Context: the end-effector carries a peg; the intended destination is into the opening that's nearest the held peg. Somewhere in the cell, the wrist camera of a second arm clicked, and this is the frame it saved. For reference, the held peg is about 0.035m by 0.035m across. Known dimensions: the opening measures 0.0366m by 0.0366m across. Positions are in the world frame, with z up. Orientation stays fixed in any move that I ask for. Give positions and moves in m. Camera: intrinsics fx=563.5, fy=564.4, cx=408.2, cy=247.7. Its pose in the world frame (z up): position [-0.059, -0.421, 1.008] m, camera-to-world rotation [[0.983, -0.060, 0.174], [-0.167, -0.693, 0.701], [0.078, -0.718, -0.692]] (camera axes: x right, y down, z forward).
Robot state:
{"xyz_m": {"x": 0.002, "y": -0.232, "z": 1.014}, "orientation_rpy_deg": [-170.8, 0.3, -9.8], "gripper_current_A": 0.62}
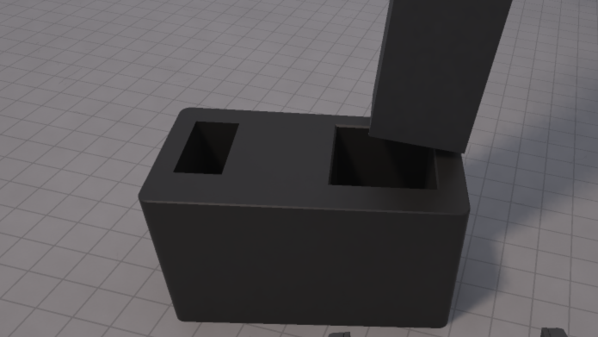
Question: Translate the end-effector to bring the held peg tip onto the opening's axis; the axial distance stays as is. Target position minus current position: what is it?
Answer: {"x": -0.014, "y": -0.014, "z": 0.000}
